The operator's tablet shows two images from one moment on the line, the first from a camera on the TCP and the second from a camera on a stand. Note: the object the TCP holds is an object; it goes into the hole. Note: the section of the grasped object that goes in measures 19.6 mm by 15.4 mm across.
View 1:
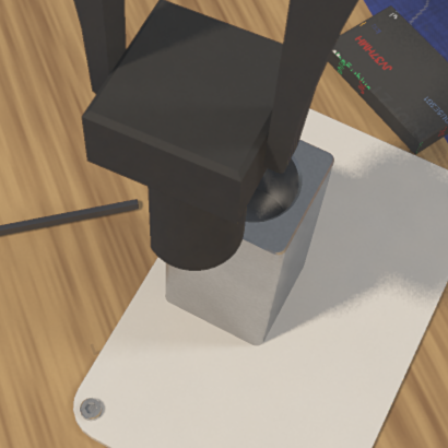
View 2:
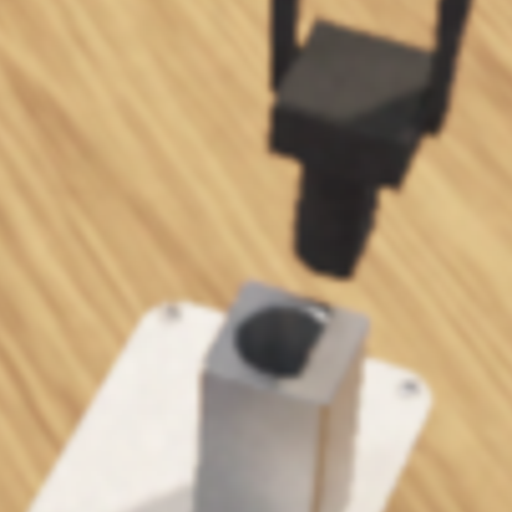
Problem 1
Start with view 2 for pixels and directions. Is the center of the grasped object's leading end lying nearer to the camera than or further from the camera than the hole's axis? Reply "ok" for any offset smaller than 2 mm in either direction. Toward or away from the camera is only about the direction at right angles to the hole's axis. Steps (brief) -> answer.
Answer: View 2: lower end at (338, 245), hole at (285, 339)
View 1: lower end at (194, 226), hole at (251, 177)
Let g be the gap along the axis, d the offset away from view 2's camera, and s the offset to the right in view 2
s ≈ 8.9 mm
In view 2 it looks 19.6 mm out along the axis: 0.71 g + 0.71 d - 0.01 s = 19.6
In view 1 it looks -11.3 mm out along the axis: 0.5 g - 0.87 d + 0.03 s = -11.3
Solving: g = 9.2 mm, d = 18.6 mm
Final answer: Further
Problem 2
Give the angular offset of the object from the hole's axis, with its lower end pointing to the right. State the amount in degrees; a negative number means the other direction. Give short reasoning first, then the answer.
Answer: Lower end at (338, 245)
30 mm back along its center line: (352, 137)
If it were straight, that would be at (348, 132)
The difference has a component of 4.2 px to the right
At about 5.11 px/mm, that's 4.2 / 5.11 = 0.8 mm
Its top leans asin(0.8 / 30) = 2° that way, so its lower end points to the left
Final answer: -2
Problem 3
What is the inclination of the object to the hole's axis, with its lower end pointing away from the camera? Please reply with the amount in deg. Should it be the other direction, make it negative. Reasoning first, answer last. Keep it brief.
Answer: If it were straight, the object would be seen about 47° from end-on
It's seen about 44° from end-on
Its top leans 47 - 44 = 3° nearer to the camera, so its lower end points further from the camera
Final answer: 3
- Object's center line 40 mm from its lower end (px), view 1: (197, 104)
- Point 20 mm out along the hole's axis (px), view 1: (259, 126)
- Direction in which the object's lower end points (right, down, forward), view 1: [0.02, 0.53, 0.85]
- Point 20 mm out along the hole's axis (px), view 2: (291, 266)
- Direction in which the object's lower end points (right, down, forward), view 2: [-0.08, 0.74, 0.67]
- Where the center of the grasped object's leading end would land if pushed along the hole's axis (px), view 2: (335, 278)
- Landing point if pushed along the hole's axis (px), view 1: (193, 247)
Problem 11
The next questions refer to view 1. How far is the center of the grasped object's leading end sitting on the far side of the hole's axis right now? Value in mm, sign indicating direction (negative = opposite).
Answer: -17.9
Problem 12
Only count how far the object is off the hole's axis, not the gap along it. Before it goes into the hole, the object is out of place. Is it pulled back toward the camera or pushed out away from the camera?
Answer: Pulled back
